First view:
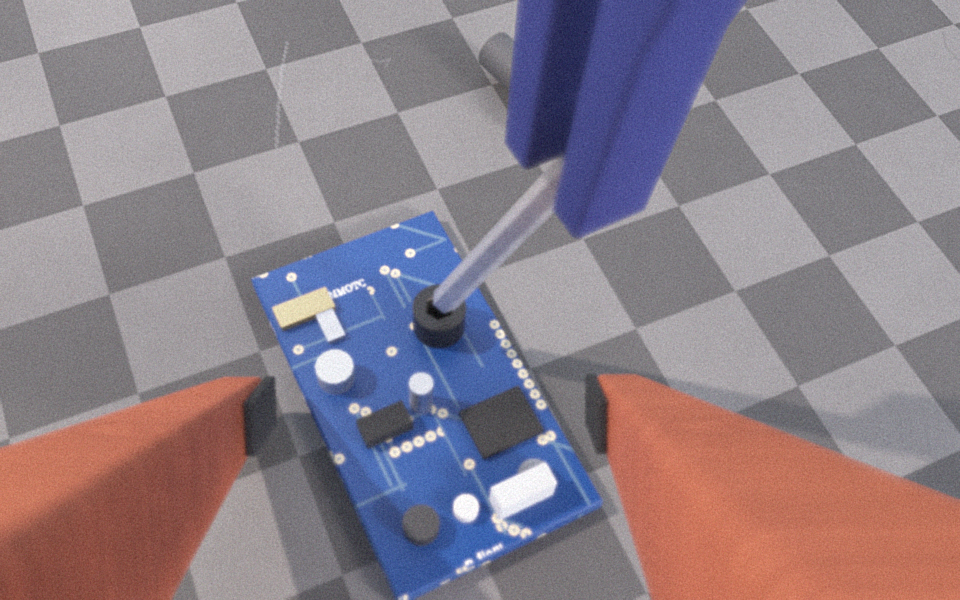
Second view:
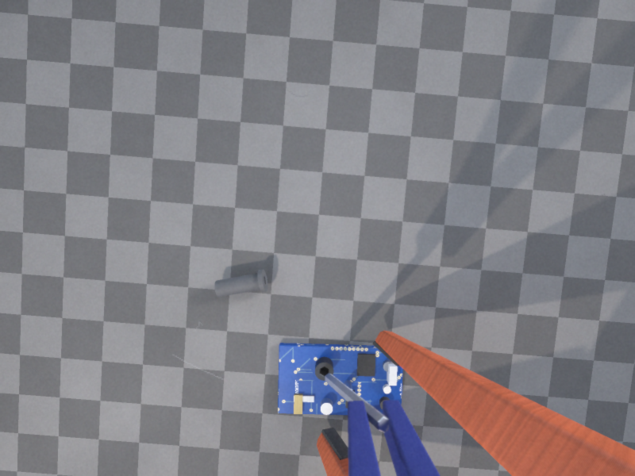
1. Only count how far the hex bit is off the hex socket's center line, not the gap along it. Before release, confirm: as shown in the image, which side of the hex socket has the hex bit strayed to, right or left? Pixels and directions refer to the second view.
Right
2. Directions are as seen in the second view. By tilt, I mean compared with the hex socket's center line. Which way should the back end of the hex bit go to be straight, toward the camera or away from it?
Away from the camera, by 14°.
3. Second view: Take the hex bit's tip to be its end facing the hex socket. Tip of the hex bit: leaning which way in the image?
Left
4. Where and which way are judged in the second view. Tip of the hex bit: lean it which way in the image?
Right
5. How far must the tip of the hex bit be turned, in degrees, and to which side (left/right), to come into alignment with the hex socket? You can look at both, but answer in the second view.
16 degrees, right
